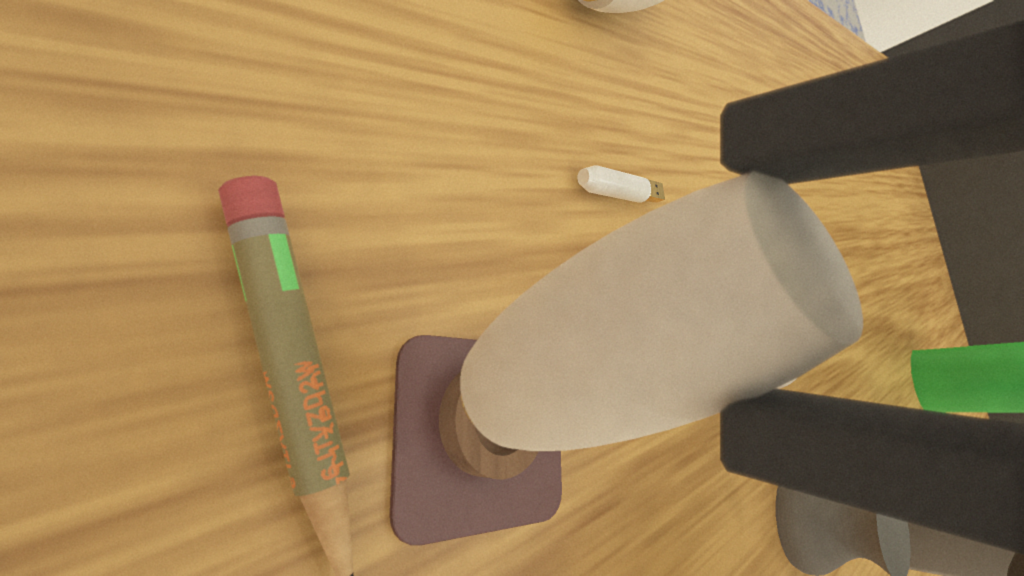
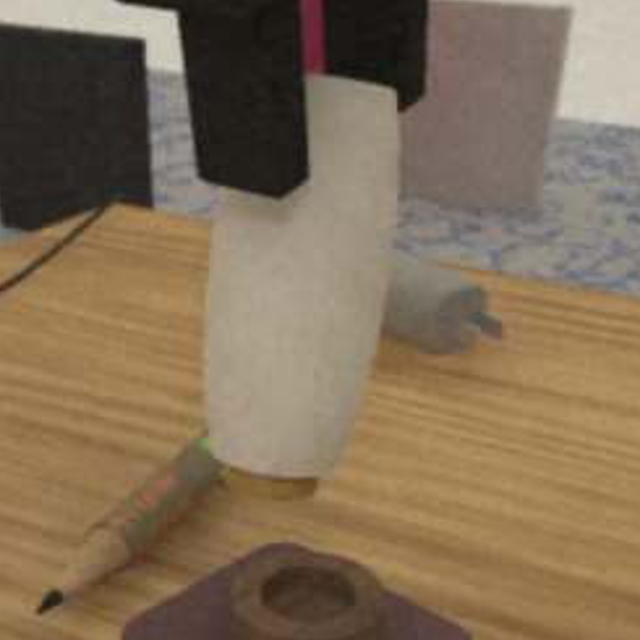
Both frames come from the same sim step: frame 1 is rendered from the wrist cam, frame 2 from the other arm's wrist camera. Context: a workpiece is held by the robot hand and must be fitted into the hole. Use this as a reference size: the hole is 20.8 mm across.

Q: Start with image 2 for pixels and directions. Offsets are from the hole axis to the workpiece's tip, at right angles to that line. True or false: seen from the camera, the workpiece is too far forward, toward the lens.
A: False
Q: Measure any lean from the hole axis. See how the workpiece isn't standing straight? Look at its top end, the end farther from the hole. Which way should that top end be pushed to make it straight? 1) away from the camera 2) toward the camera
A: 2
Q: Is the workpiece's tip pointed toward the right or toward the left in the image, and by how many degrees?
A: Toward the left, 6°
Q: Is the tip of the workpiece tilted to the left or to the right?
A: The tip is tilted to the left.
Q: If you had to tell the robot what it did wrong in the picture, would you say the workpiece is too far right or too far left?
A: I'd say it's too far left.
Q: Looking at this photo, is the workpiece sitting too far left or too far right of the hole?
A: It's sitting too far left.
